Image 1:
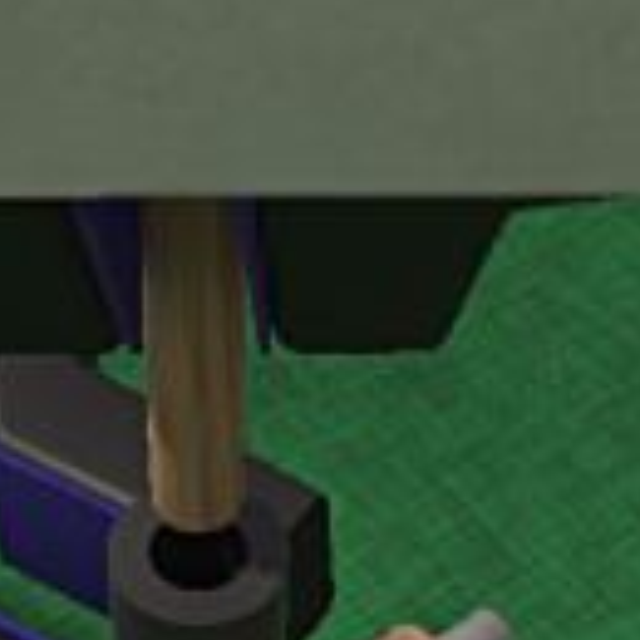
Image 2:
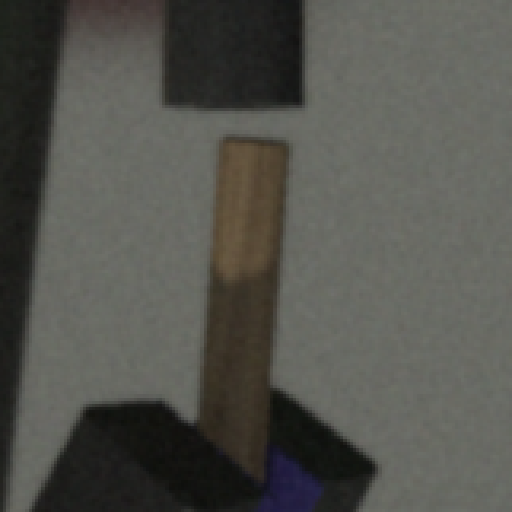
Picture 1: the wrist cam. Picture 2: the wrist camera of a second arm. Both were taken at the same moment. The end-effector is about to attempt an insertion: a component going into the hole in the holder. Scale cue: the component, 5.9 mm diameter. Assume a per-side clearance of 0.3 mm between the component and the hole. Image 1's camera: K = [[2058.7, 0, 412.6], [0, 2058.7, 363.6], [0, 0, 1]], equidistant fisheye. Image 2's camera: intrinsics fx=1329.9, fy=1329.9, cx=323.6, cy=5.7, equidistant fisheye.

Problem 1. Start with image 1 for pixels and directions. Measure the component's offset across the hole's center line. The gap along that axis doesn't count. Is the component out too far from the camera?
Yes
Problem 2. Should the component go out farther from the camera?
No
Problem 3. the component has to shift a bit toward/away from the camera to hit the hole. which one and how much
toward, 2.4 mm
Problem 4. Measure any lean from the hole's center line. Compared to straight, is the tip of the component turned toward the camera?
No
